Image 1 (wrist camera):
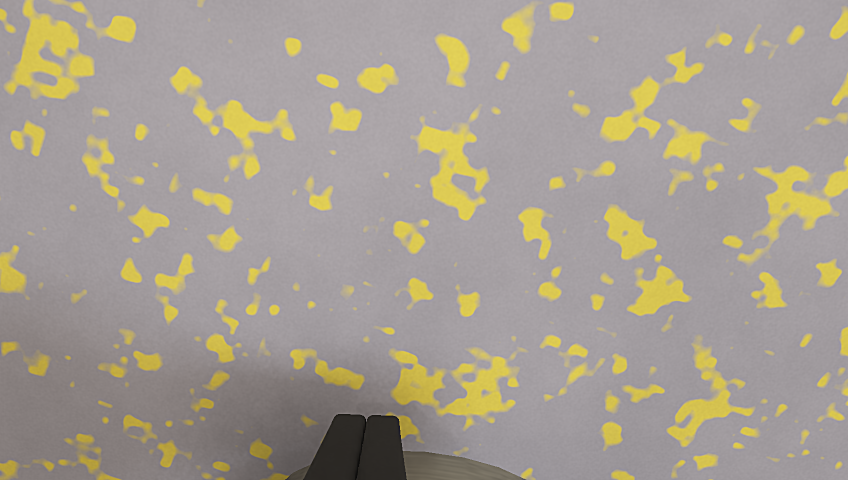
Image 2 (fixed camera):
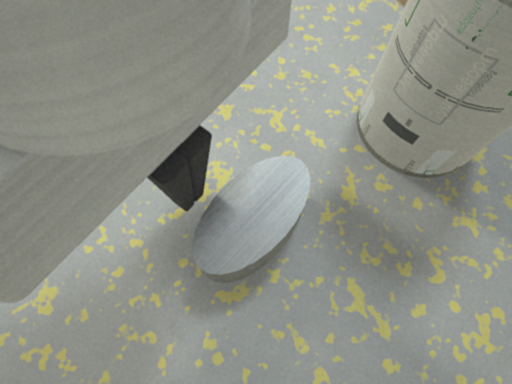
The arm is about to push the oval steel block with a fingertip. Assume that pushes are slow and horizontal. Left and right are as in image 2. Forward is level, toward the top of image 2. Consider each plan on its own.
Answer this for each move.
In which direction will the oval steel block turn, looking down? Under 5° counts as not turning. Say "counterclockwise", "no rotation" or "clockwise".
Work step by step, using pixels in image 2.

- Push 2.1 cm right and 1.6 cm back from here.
Center of mass: (253, 219)
Path: (188, 197) to (226, 226)
Looking along the push, its line passes 1.2 cm right of the center of mass.
Pushing on the right turns it counterclockwise.
Answer: counterclockwise

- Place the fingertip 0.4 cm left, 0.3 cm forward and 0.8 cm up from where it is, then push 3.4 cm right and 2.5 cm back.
Center of mass: (253, 219)
Path: (179, 186) to (244, 233)
Looking along the push, its line passes 1.1 cm right of the center of mass.
Pushing on the right turns it counterclockwise.
Answer: counterclockwise

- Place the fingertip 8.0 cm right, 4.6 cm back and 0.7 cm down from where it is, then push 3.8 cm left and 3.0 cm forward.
Center of mass: (253, 219)
Path: (346, 289) to (267, 231)
Looking along the push, its line passes 0.1 cm right of the center of mass.
That leaves almost no lever to turn it.
Answer: no rotation
